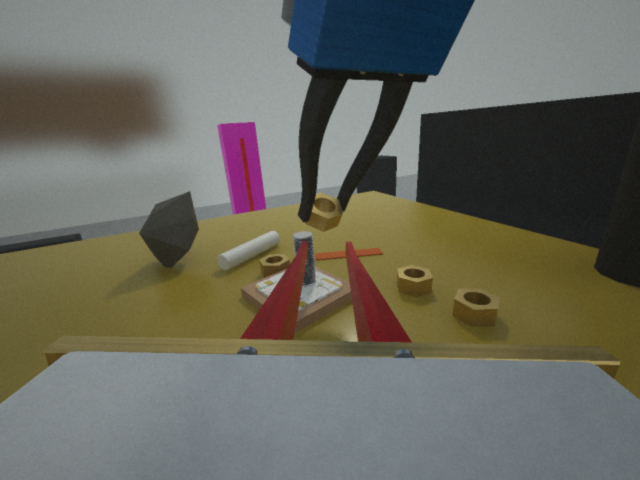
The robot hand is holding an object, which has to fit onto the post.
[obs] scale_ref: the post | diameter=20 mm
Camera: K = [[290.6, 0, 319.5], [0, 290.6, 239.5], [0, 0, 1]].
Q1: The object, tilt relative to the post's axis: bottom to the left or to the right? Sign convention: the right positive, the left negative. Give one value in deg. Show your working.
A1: Bottom at (320,218)
10 mm back along its center line: (322,210)
If it were straight, that would be at (319,208)
The difference has a component of 2.9 px to the right
At about 1.06 px/mm, that's 2.9 / 1.06 = 2.7 mm
Its upper end leans asin(2.7 / 10) = 16° that way, so its bottom points to the left
Final answer: -16
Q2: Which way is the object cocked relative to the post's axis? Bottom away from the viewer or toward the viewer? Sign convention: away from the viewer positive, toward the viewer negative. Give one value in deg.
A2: 27
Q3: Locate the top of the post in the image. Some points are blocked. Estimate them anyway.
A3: (302,234)
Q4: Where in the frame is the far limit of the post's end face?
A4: (302,231)
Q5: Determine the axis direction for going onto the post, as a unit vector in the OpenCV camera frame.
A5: [0.06, 0.93, 0.35]
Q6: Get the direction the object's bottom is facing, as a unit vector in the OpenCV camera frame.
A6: [-0.24, 0.67, 0.70]
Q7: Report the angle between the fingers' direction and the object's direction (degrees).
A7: 0
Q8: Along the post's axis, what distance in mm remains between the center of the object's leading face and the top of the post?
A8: 14.0 mm
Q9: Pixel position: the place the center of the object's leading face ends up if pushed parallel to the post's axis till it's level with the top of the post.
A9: (321,232)
